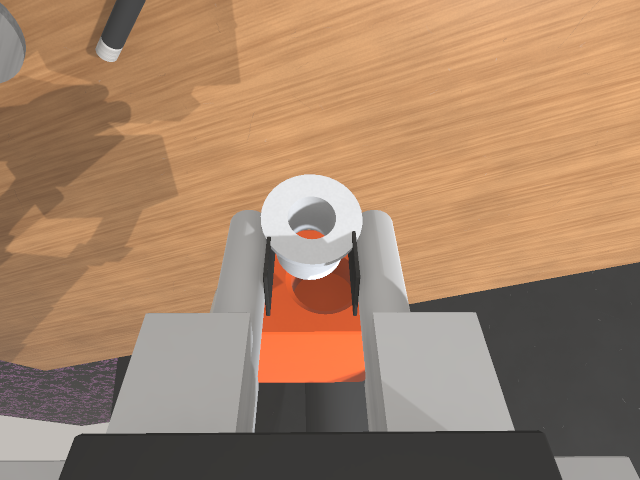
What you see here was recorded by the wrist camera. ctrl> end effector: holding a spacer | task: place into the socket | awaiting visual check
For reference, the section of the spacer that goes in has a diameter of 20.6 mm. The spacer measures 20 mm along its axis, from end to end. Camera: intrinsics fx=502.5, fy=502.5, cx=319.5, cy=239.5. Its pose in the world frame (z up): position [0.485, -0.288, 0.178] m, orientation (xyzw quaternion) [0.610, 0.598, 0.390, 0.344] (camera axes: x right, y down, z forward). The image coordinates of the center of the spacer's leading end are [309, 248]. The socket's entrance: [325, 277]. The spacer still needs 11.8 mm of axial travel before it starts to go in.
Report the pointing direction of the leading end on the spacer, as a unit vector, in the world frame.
[1.00, -0.03, -0.03]

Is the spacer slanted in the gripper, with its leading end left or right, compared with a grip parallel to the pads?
left

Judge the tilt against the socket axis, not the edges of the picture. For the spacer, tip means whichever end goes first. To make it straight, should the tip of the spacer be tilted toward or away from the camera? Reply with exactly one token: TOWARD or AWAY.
TOWARD

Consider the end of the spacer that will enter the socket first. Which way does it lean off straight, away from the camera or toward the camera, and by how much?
Away from the camera, 7°

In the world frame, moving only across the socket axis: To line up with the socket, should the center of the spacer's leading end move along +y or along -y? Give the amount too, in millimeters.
5 mm +y

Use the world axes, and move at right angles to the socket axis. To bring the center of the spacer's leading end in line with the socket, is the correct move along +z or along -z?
+z

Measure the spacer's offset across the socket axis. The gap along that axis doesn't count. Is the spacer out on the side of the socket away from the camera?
Yes

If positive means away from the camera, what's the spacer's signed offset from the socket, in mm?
+4 mm

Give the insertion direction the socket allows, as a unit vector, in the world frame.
[1.00, 0.00, 0.09]
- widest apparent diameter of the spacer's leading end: 66 px
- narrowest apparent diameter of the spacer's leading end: 60 px
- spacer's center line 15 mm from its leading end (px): [311, 226]
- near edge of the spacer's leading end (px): [308, 279]
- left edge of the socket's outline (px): [291, 277]
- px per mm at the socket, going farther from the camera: 2.7
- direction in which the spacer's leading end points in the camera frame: [-0.06, 0.43, 0.90]
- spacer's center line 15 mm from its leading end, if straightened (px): [308, 221]
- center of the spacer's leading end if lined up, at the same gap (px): [325, 259]
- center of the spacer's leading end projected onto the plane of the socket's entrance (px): [309, 267]
